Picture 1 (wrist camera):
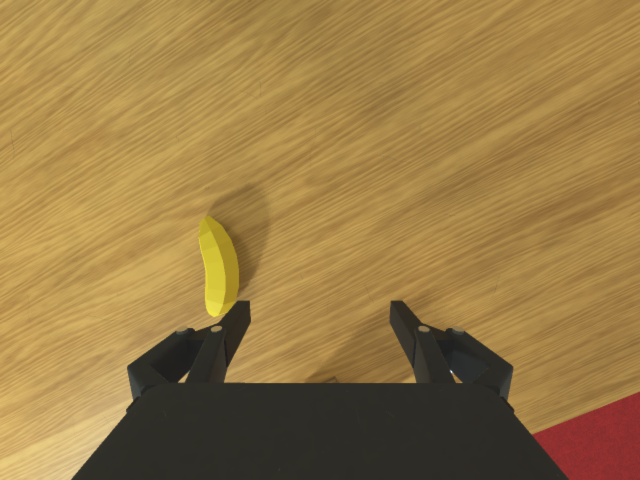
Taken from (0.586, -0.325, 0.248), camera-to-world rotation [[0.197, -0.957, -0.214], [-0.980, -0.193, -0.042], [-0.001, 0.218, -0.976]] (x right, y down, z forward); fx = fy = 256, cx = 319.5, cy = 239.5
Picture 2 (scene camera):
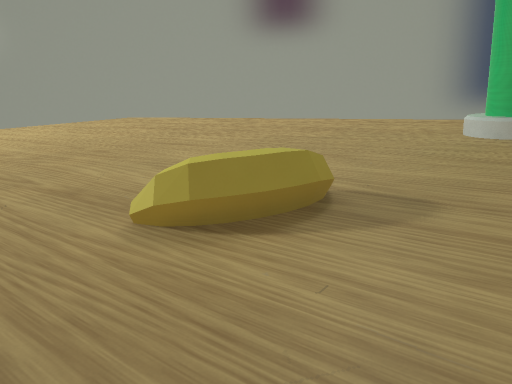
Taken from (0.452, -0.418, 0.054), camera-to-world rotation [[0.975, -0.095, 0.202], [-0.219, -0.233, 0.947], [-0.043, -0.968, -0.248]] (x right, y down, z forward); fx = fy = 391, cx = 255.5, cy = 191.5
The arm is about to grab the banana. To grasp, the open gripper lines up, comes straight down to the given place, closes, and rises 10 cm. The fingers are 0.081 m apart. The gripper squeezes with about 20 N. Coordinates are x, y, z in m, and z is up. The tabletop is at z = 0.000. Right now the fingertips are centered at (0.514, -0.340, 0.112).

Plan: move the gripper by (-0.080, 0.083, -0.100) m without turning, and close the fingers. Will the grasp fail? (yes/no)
yes
